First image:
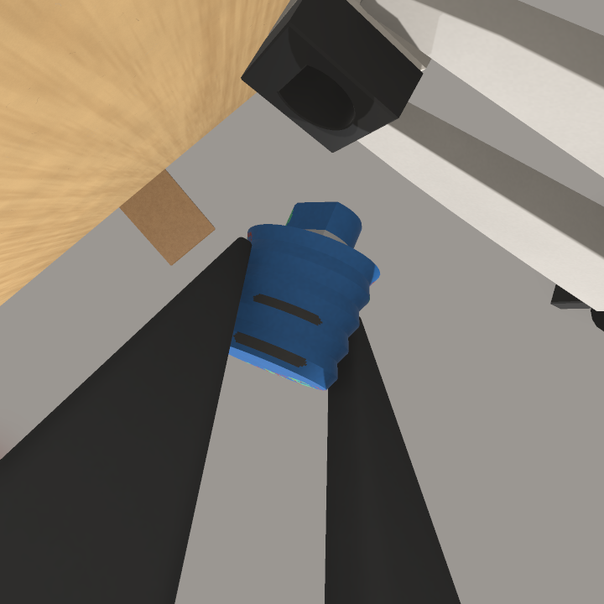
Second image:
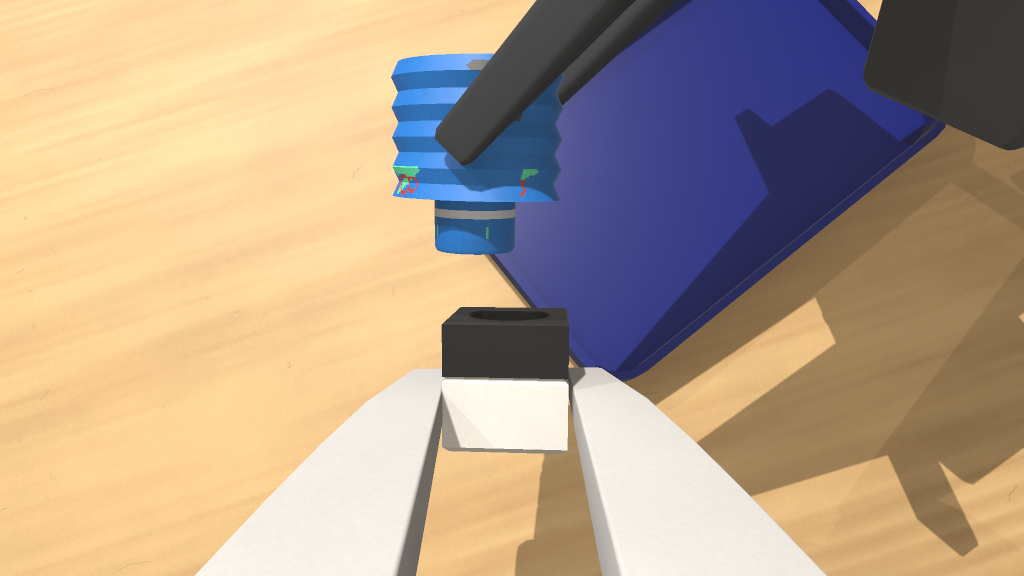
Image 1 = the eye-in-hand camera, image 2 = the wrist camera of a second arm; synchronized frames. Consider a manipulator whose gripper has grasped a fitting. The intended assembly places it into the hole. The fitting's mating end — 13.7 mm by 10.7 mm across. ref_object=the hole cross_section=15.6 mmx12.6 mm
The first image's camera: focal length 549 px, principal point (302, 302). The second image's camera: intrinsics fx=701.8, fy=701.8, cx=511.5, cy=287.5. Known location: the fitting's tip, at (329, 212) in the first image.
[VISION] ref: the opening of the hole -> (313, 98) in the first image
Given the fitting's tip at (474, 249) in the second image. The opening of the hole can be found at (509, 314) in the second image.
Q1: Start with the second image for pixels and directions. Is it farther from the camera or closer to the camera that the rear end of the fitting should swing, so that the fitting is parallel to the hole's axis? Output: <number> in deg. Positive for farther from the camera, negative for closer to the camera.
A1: 5
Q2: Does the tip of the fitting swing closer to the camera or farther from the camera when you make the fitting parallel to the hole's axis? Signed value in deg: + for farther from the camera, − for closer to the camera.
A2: -5
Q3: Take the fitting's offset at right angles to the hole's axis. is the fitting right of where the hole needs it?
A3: no
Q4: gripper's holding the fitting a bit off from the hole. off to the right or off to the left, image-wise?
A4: to the left
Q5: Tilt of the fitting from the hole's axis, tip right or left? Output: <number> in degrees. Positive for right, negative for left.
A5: -1
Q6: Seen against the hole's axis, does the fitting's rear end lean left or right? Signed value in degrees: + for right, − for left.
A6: 1
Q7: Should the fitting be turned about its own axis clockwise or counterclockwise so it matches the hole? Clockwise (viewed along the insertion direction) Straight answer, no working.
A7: counterclockwise
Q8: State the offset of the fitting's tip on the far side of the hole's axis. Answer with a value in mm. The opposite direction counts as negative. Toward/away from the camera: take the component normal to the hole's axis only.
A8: -14
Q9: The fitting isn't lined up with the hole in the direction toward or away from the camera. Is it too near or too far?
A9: Too near
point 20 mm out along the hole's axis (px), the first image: (257, 192)
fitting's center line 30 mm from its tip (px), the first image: (263, 360)
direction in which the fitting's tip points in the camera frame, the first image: [0.39, -0.90, 0.20]
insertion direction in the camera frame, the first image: [0.47, -0.86, 0.22]
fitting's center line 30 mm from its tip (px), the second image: (476, 67)
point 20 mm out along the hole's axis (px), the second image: (509, 210)
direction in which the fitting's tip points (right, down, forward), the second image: [-0.02, 0.98, 0.18]
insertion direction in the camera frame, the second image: [-0.01, 1.00, 0.10]
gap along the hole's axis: 13 mm
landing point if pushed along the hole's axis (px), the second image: (474, 325)
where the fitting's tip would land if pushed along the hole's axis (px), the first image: (360, 156)
